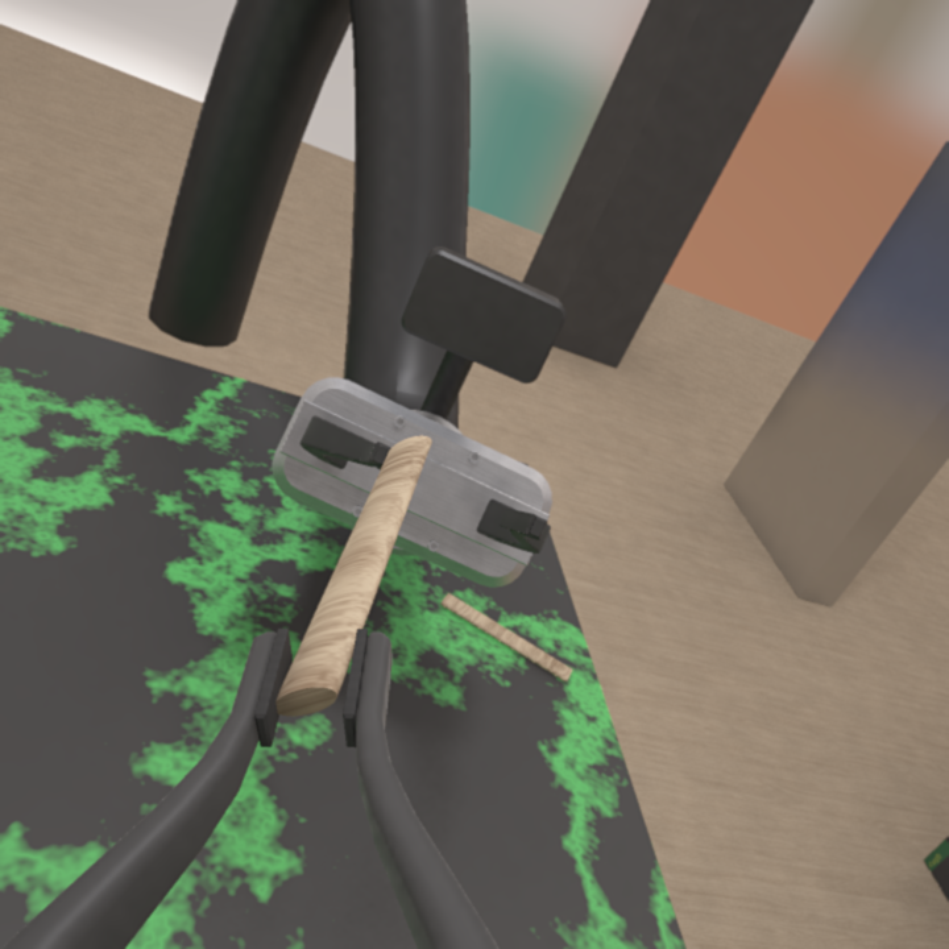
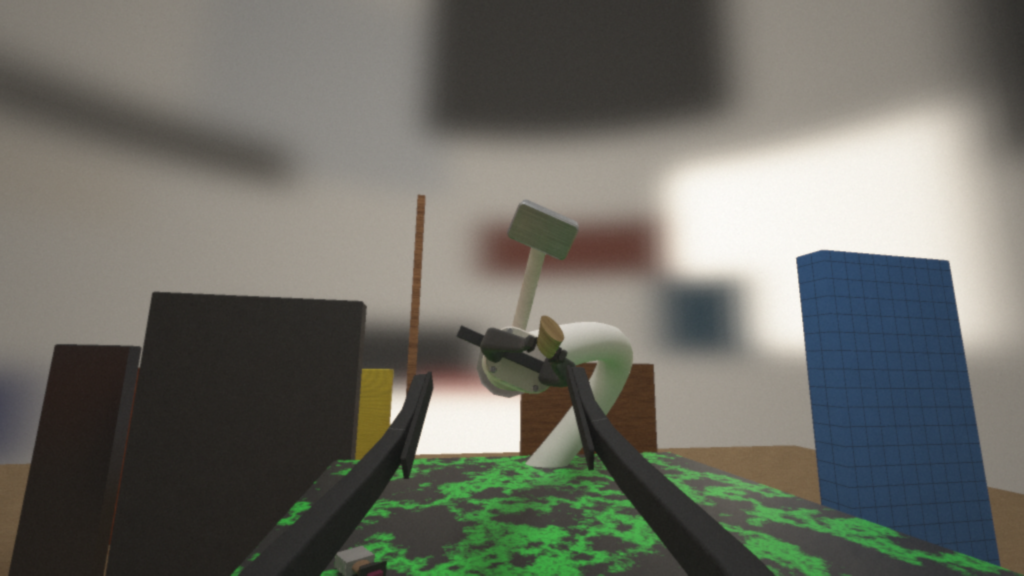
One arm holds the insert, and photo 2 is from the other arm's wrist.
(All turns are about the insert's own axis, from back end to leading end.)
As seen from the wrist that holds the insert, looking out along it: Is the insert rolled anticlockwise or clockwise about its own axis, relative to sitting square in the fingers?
Anticlockwise
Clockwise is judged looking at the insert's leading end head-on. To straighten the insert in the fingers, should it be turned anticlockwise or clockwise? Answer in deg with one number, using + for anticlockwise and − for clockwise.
26.9
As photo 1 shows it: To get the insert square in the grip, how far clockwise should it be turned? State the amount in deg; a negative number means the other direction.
26.9
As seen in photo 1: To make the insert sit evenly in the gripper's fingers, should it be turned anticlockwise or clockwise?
Clockwise
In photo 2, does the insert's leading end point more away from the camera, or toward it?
Toward
